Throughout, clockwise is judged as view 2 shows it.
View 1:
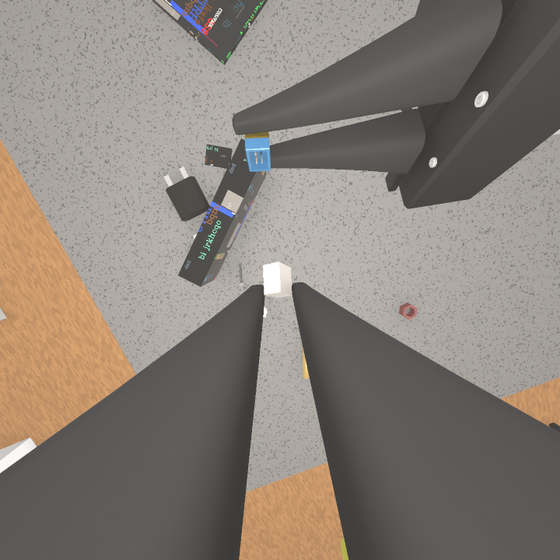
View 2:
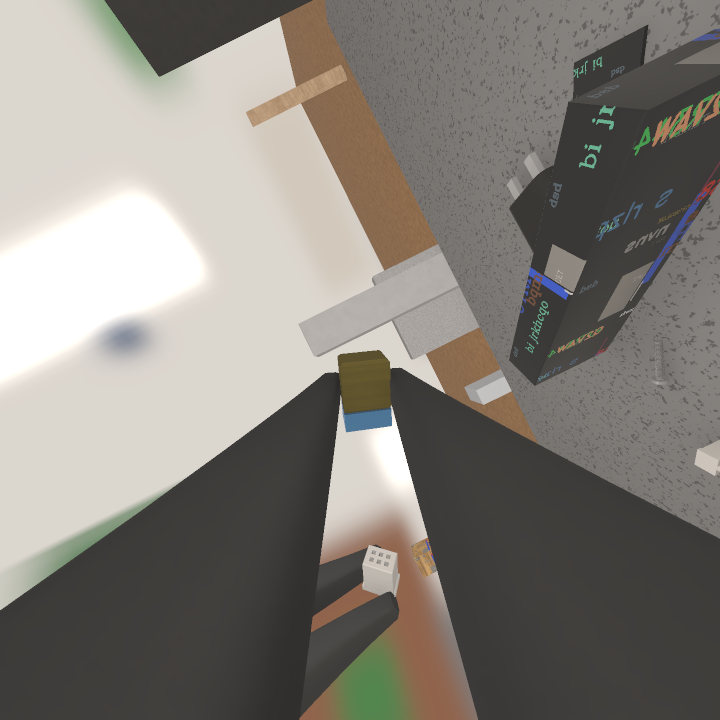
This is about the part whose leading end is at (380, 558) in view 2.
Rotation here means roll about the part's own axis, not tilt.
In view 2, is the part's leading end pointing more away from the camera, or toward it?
Toward

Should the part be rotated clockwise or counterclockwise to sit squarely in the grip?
Counterclockwise
